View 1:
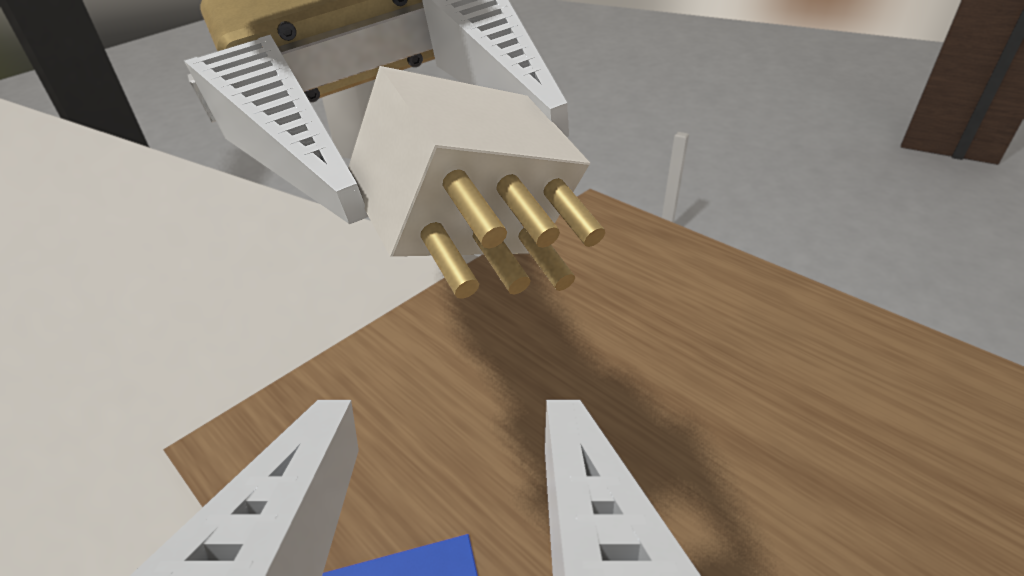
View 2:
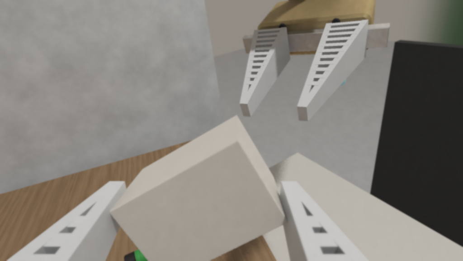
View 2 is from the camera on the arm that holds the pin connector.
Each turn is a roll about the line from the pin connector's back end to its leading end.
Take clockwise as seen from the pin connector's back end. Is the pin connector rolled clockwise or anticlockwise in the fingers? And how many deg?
30° anticlockwise
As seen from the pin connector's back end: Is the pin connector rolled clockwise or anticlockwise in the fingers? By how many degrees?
30° anticlockwise
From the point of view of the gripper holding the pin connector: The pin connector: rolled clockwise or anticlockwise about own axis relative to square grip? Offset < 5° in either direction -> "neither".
anticlockwise
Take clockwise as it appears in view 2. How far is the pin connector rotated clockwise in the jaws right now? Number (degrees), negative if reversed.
-30
